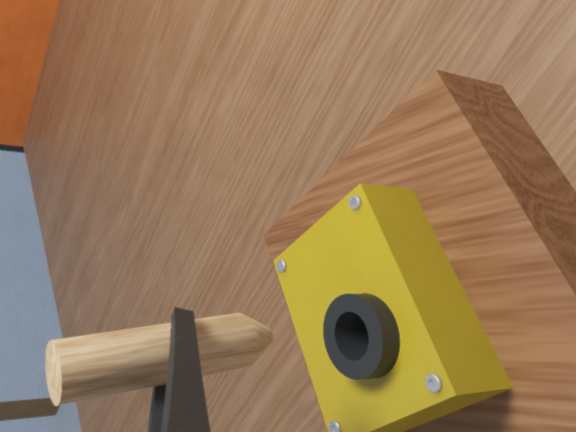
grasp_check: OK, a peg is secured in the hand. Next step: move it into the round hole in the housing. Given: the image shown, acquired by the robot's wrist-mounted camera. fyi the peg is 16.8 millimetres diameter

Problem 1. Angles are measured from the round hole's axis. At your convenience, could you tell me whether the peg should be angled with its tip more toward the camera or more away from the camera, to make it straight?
Away
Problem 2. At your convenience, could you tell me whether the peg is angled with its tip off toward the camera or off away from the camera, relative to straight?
Toward
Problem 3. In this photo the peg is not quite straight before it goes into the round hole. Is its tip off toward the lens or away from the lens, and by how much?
Toward the lens, 2°
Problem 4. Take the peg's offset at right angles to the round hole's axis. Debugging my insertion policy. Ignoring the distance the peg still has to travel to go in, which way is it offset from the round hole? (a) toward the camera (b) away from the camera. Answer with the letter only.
a
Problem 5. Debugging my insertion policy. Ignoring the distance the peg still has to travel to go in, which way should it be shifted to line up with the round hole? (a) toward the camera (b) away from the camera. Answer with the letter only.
b
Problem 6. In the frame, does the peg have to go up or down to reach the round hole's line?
It has to go down in the frame.
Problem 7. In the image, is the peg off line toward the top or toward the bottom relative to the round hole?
Toward the top
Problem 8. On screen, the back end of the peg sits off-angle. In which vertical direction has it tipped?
Down
